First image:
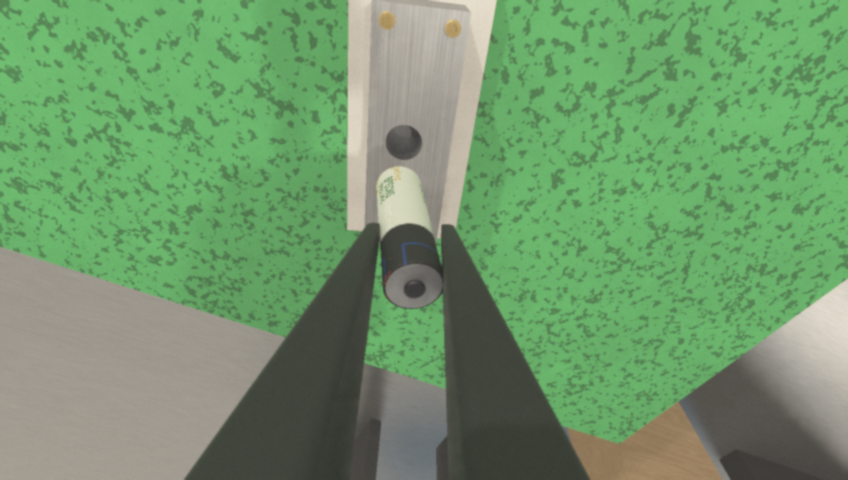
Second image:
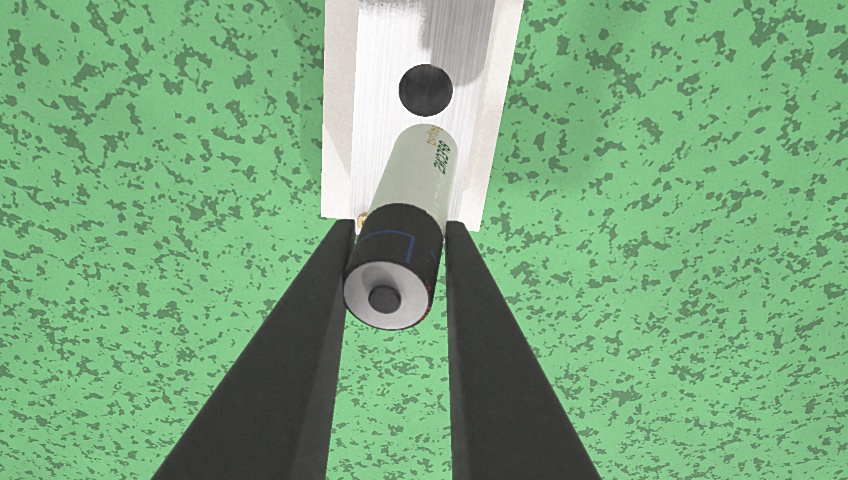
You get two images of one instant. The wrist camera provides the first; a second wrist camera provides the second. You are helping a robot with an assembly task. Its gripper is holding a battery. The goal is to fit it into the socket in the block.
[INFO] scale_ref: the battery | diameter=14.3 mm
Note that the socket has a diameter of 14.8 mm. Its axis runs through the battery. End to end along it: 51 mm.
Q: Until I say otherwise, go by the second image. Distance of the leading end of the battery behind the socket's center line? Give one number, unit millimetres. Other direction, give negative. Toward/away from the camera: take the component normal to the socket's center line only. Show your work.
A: The second image: tip at (425, 153), socket at (425, 90)
The first image: tip at (398, 186), socket at (403, 142)
Let g be the gap along the axis, d the offset away from the second image's camera, and s the offset to the right in the second image
s ≈ 0.0 mm
In the second image it looks 13.2 mm out along the axis: 0.34 g + 0.94 d = 13.2
In the first image it looks 13.9 mm out along the axis: 0.36 g - 0.92 d + 0.15 s = 13.9
Solving: g = 38.7 mm, d = 0.0 mm
=> 0.0
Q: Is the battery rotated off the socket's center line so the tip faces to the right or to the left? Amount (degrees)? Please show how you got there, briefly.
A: Tip at (425, 153)
50 mm back along its center line: (385, 296)
If it were straight, that would be at (427, 299)
The difference has a component of 41.5 px to the left
At about 6.65 px/mm, that's 41.5 / 6.65 = 6.2 mm
Its rear end leans asin(6.2 / 50) = 7° that way, so its tip points to the right
=> Right, 7°
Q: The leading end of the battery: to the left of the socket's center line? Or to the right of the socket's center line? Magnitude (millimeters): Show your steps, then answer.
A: Tip at (425, 153), socket at (425, 90)
Gap along the axis ≈ 38.5 mm
Pushed straight in, it lands at (425, 91)
Its miss has a component of 0.1 px to the left
Scale that way ≈ 3.7 px/mm
Offset = 0.1 / 3.7 = 0.0 mm
=> 0.0 mm
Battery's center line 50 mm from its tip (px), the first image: (414, 287)
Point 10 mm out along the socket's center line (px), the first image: (402, 152)
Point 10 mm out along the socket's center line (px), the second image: (425, 104)
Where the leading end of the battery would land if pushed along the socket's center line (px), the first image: (403, 142)
